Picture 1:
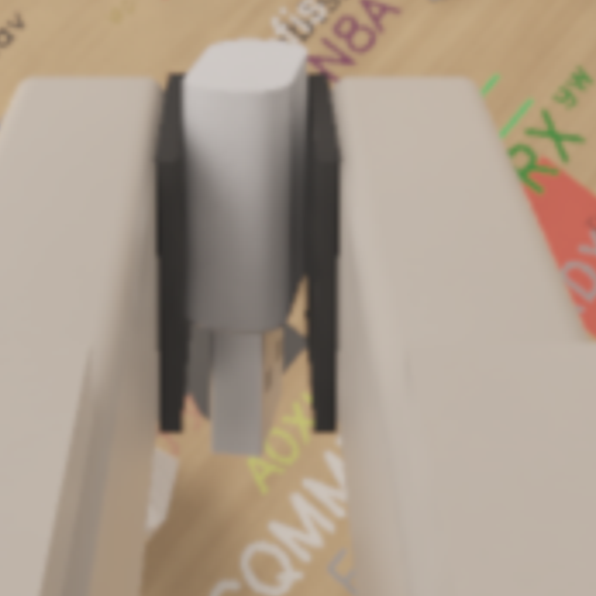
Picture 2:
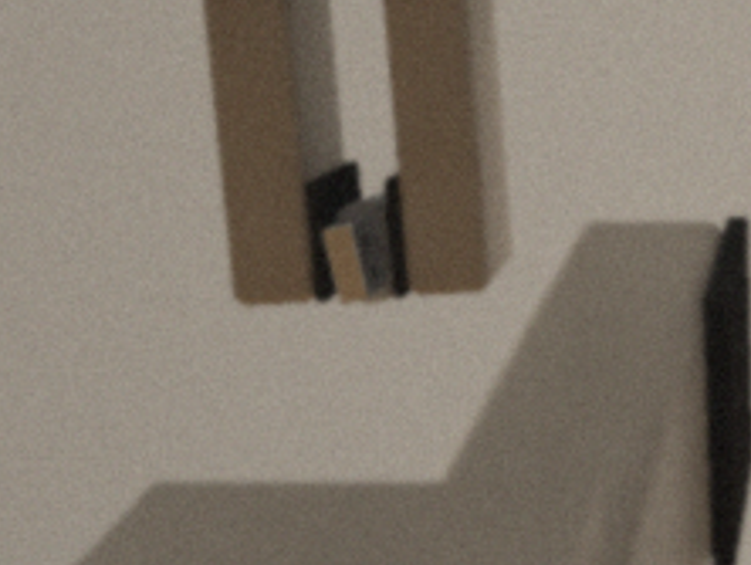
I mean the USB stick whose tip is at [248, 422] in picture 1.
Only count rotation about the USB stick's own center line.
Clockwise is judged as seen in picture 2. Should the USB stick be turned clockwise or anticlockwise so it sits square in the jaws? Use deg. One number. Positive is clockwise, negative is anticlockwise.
+10
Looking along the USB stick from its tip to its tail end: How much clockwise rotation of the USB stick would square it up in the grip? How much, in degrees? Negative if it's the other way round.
+10
